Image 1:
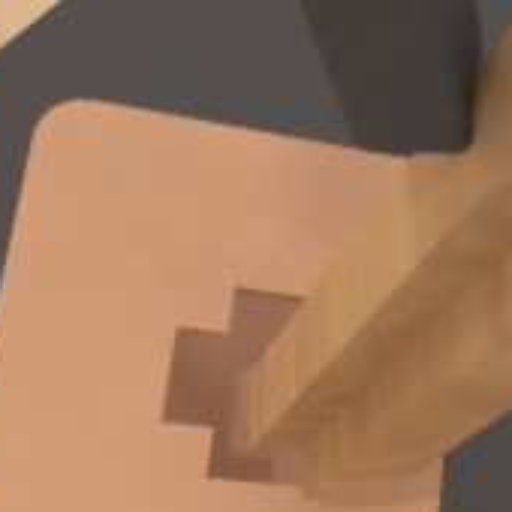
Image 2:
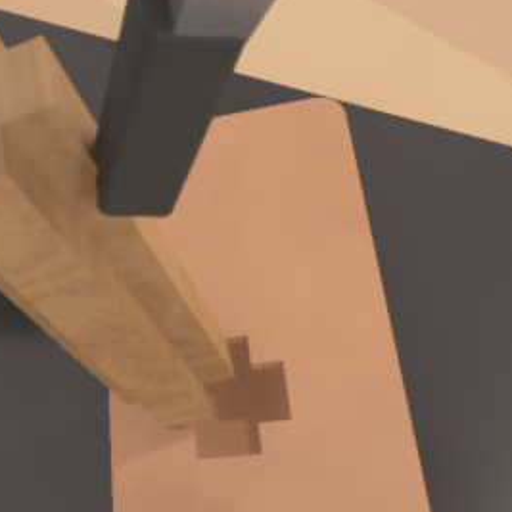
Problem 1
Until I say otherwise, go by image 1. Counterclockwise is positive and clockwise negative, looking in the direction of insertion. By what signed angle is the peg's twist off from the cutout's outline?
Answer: +8°
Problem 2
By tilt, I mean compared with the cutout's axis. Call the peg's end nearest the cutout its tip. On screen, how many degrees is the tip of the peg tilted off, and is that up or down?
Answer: 3°, down
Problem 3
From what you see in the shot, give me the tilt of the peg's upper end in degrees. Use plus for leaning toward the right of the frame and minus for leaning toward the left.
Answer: 4°
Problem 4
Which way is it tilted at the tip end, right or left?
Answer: left
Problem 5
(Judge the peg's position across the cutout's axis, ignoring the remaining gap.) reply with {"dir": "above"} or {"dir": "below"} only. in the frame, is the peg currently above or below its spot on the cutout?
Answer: {"dir": "below"}
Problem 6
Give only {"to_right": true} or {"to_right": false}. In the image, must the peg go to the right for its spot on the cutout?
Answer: {"to_right": false}
